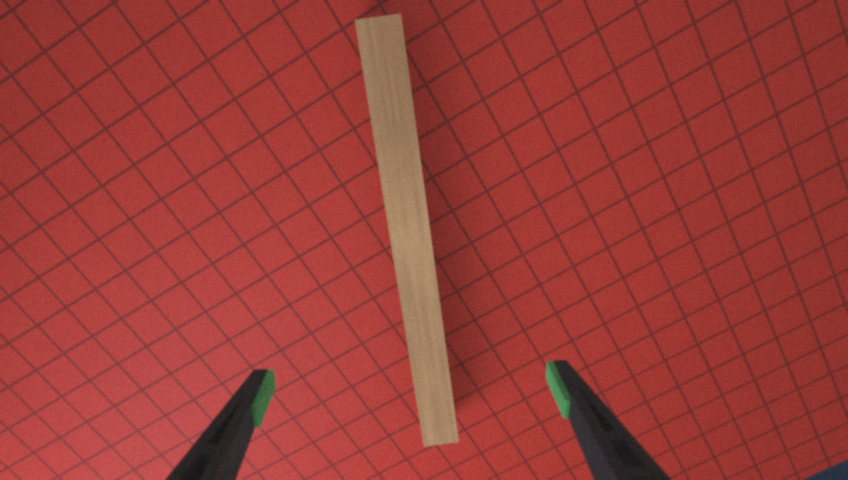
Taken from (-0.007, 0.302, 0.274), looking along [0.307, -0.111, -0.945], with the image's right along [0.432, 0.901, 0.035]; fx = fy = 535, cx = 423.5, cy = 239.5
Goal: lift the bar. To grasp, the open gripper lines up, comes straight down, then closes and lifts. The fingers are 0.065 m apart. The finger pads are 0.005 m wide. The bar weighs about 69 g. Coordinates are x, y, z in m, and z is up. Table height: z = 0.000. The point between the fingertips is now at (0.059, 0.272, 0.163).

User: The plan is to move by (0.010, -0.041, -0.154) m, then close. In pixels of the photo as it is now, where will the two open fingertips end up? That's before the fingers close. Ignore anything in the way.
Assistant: (283, 255) and (407, 252)

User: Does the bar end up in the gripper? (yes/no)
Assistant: no

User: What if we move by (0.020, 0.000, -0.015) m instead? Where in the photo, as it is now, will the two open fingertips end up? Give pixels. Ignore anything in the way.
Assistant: (325, 403) and (558, 396)

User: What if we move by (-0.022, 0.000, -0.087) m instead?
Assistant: (298, 203) and (468, 200)

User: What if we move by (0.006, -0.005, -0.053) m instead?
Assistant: (307, 308) and (499, 303)

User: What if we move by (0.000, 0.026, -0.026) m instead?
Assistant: (377, 288) and (607, 282)

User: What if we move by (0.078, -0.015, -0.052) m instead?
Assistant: (378, 474) and (549, 468)

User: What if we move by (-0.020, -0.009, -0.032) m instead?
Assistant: (237, 270) and (464, 265)

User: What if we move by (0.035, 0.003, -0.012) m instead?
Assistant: (357, 444) and (587, 437)

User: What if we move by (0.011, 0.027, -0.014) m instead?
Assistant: (397, 337) and (640, 330)
